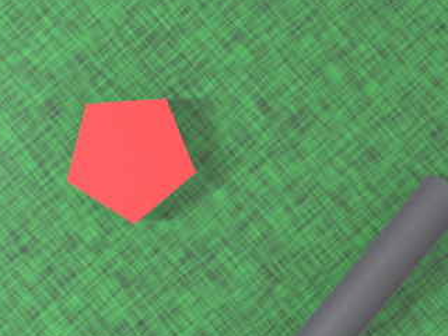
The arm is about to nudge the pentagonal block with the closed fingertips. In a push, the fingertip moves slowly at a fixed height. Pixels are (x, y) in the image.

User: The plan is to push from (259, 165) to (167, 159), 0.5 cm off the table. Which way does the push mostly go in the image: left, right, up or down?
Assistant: left

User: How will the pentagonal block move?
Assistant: It slides along with almost no turn.
